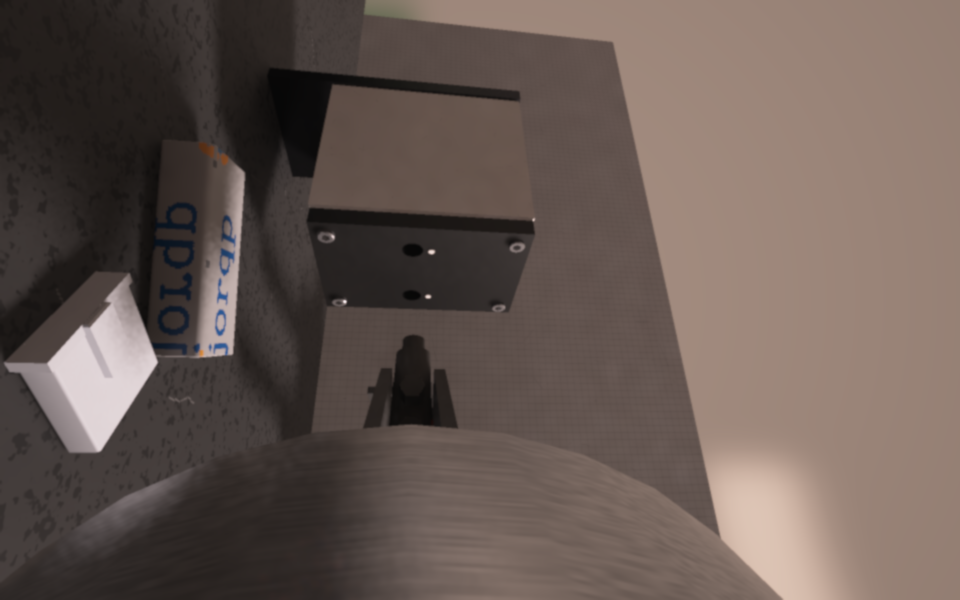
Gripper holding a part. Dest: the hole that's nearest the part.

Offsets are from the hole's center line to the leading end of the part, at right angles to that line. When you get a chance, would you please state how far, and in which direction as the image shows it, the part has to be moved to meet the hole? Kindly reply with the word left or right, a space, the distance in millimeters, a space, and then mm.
left 1.6 mm
